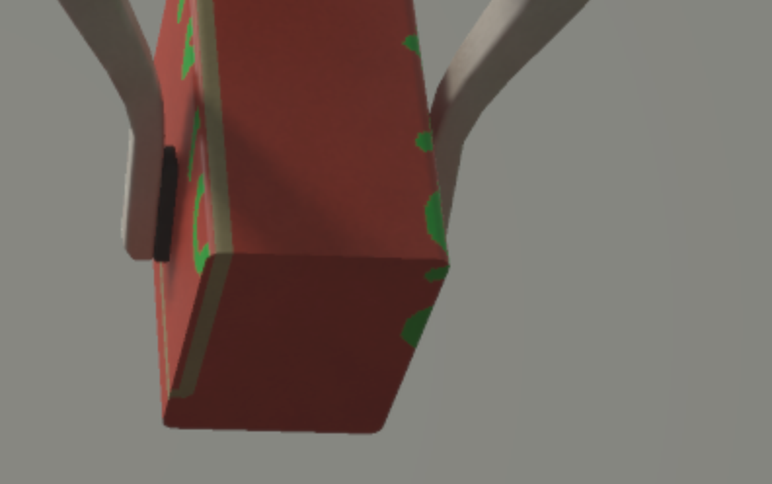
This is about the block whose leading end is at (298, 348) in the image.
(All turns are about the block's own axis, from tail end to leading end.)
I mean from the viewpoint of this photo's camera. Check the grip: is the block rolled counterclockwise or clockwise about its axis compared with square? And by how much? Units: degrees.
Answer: 2 degrees clockwise

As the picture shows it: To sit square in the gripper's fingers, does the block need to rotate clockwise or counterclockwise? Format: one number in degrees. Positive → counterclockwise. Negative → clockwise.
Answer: 2
